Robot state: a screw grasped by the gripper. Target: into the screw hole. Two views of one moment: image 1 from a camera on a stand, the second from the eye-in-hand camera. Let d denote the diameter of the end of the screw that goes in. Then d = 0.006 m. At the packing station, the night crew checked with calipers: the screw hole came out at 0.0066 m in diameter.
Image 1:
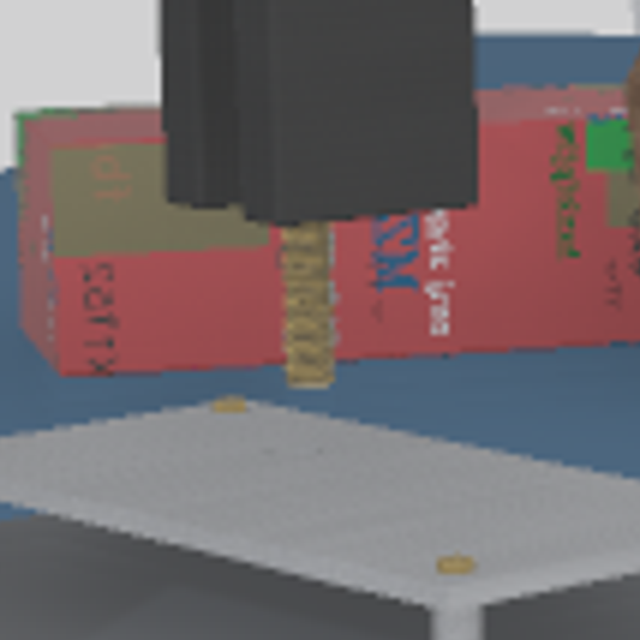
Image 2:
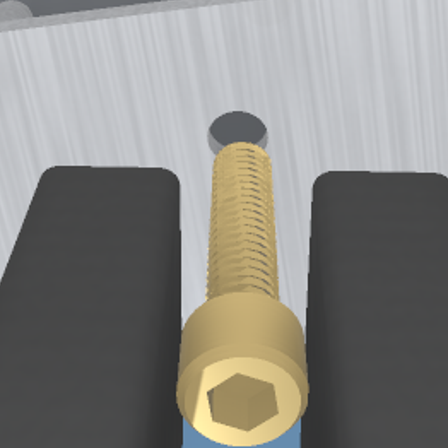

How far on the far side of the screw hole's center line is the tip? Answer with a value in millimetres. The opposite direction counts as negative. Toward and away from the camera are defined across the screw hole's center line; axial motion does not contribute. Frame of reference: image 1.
1
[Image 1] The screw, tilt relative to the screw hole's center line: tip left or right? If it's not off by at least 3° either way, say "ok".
ok
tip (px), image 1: [310, 382]
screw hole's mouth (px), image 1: [293, 450]
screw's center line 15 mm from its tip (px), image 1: [307, 255]
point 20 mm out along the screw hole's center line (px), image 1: [288, 281]
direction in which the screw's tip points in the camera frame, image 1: [0.00, 0.98, 0.18]
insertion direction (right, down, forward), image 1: [0.01, 0.99, 0.17]
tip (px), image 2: [242, 165]
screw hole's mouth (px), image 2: [237, 137]
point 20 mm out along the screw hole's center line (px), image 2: [234, 275]
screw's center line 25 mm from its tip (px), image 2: [242, 386]
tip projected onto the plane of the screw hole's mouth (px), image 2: [242, 120]
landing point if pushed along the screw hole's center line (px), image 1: [312, 449]
